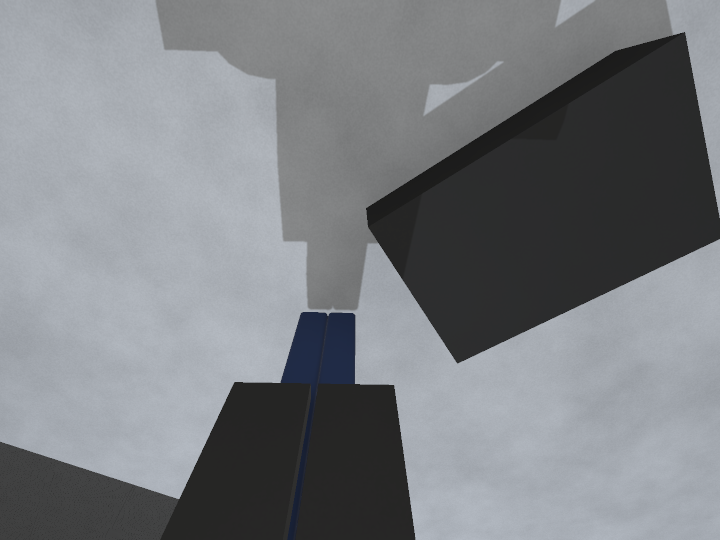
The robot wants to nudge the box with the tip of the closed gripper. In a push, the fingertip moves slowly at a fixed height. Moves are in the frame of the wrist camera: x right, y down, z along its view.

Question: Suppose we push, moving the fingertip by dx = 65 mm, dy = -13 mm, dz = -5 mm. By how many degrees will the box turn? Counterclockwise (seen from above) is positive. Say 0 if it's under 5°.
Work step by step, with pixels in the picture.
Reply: The push goes from (328, 330) to (484, 302).
In the picture, it goes mostly right.
The center of mass is at (529, 221).
The push's line passes below the center of mass.
Pushing right, below the center of mass, turns it counterclockwise.
Answer: 21
